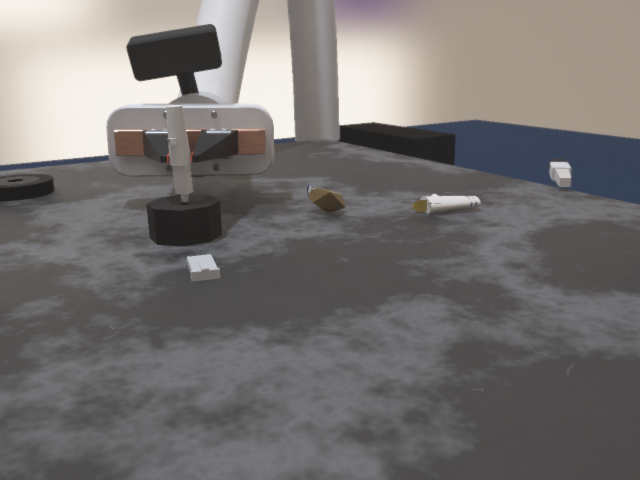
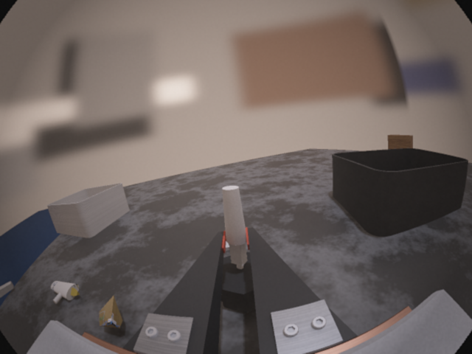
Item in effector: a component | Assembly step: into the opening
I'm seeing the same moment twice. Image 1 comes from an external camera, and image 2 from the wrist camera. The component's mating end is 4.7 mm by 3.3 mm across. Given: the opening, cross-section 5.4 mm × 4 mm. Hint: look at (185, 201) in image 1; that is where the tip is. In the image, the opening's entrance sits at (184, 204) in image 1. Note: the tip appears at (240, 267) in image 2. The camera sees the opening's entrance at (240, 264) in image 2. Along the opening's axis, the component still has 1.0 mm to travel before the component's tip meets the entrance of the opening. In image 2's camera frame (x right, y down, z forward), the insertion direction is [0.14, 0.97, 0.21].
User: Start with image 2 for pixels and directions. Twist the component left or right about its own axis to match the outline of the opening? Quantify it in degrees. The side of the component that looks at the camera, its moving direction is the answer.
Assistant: Can't tell exactly from this view: somewhere between 12.0° right and 69.0° right. A closer look or another angle would help.
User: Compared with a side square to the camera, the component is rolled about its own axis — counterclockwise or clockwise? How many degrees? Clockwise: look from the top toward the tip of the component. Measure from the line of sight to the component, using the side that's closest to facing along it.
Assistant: Unclear from this view: somewhere between 49.0° clockwise and 7.0° counterclockwise. A closer look or another angle would help.
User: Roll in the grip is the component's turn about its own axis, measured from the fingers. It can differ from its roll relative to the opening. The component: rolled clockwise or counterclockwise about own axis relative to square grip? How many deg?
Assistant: Hard to tell from this view: somewhere between 55.0° clockwise and 2.0° counterclockwise. I'd look again from closer, or from another side.
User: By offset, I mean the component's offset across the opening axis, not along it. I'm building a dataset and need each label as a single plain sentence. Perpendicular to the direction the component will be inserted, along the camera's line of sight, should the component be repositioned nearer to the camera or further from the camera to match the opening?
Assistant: It should be repositioned further from the camera.
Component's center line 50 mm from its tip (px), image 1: (175, 119)
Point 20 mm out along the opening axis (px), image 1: (182, 171)
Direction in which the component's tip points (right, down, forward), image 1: [0.05, 0.95, 0.31]
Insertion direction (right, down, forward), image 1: [0.02, 0.96, 0.28]
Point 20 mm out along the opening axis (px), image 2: (236, 242)
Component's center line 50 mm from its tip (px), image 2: (231, 200)
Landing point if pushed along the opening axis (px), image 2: (240, 268)
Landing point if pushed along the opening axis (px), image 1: (185, 202)
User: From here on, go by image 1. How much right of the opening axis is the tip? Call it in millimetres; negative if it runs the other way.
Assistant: 0.5
